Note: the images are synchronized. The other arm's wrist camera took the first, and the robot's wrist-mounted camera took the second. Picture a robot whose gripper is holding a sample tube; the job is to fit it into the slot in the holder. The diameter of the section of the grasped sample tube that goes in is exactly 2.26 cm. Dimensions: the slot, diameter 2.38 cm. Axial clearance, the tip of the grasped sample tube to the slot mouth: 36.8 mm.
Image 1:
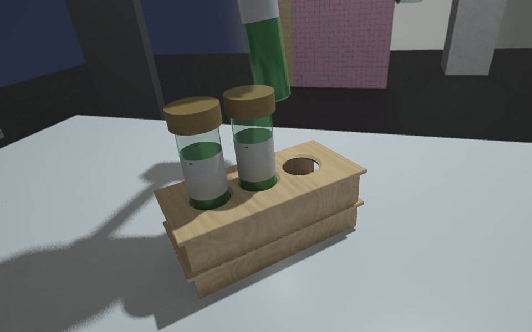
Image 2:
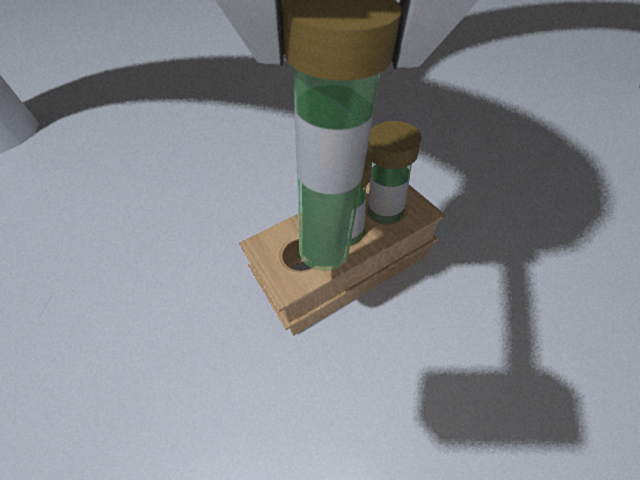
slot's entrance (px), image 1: [300, 164]
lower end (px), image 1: [274, 97]
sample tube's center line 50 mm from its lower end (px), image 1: [260, 16]
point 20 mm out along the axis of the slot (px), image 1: [299, 135]
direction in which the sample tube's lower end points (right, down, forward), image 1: [0.18, 0.87, 0.45]
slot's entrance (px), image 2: [302, 252]
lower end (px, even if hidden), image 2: [324, 251]
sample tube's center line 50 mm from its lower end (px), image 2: [330, 166]
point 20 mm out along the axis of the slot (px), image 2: [297, 231]
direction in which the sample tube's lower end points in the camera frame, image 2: [-0.03, 0.60, 0.80]
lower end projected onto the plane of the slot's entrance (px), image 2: [328, 291]
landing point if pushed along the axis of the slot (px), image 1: [277, 147]
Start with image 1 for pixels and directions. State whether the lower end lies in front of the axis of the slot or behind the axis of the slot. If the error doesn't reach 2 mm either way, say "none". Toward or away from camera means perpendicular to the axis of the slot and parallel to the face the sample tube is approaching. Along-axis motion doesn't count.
behind
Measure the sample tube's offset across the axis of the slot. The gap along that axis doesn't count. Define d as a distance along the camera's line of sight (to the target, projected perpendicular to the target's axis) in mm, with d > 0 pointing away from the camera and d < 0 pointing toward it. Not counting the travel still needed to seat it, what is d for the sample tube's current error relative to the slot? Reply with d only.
27
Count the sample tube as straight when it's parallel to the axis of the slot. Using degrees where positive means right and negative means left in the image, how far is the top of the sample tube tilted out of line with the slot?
-6°
